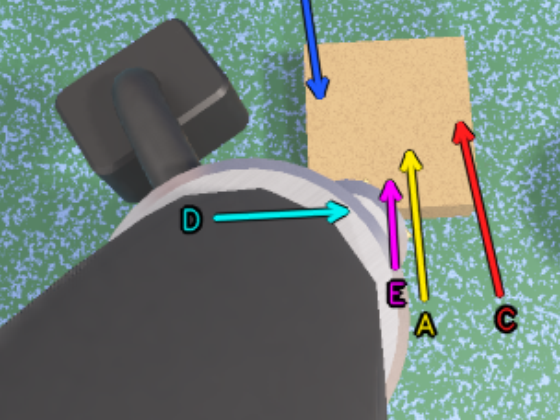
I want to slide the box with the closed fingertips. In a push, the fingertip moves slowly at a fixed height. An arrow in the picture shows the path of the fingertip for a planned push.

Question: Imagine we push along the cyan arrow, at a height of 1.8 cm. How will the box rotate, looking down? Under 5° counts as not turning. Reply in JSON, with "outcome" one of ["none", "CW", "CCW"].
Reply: {"outcome": "CCW"}
